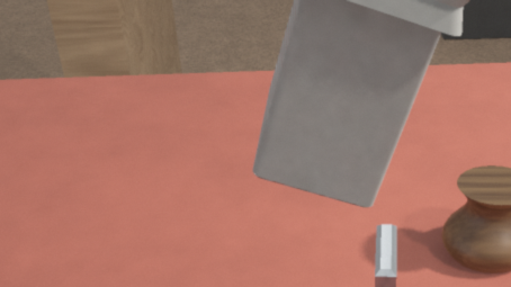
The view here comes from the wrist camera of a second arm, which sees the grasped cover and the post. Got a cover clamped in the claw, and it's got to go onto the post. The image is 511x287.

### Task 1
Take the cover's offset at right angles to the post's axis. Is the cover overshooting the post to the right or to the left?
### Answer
left

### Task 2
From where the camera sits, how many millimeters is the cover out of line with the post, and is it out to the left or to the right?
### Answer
6 mm, to the left

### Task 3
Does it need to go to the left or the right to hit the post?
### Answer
right

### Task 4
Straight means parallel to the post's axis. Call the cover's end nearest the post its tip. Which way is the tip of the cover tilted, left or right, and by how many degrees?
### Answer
Left, 18 degrees

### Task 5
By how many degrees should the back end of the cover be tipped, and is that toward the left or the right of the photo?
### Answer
18°, toward the left.

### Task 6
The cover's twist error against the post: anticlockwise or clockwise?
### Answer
The twist error is anticlockwise.

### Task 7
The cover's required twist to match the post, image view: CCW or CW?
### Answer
CW

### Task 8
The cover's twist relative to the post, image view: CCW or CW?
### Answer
CCW
